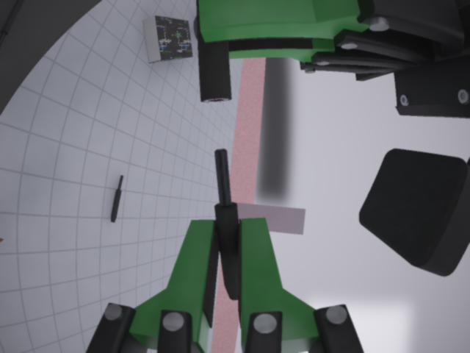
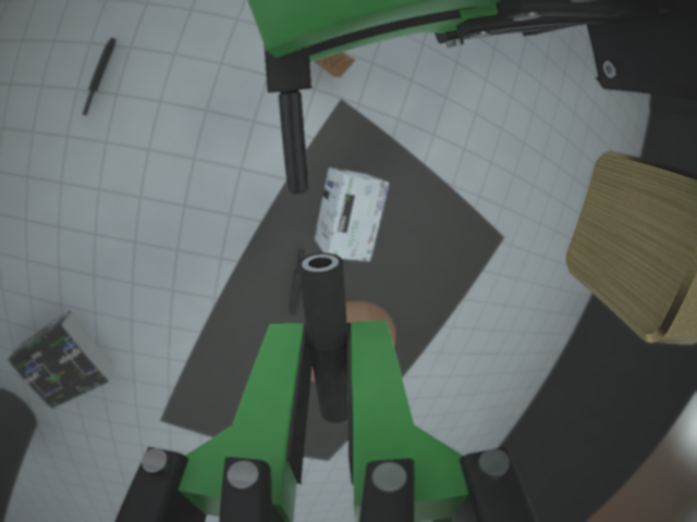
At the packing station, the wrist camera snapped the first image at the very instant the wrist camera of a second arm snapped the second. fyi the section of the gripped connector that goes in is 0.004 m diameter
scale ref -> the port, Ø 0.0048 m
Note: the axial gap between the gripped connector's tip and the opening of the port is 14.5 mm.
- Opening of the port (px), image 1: (216, 100)
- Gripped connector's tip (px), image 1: (220, 149)
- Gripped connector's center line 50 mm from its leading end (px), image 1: (233, 283)
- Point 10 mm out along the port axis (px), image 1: (218, 134)
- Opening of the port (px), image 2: (320, 262)
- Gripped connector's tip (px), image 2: (298, 191)
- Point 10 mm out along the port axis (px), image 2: (315, 214)
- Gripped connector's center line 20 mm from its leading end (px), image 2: (288, 79)
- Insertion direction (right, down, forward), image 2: [0.05, 0.89, 0.46]
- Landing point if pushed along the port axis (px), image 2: (306, 263)
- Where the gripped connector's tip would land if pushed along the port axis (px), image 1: (217, 101)
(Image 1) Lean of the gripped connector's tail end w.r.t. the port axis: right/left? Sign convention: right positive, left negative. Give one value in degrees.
+1
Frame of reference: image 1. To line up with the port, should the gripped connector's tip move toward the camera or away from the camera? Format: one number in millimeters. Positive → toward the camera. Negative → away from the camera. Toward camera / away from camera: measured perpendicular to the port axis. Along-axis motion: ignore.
+2.7
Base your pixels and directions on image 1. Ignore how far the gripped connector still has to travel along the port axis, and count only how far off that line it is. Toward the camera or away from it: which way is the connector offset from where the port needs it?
Away
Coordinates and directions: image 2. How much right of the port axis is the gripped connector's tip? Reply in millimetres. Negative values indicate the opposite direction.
-2.7
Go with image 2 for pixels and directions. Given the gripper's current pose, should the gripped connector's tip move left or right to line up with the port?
Right
